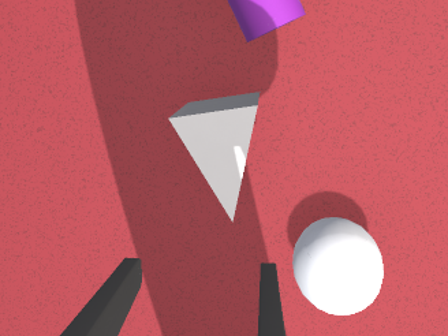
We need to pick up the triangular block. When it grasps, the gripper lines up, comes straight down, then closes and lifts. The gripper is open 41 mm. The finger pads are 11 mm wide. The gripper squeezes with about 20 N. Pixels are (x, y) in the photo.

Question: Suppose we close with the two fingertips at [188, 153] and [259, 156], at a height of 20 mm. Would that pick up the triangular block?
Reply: Yes.
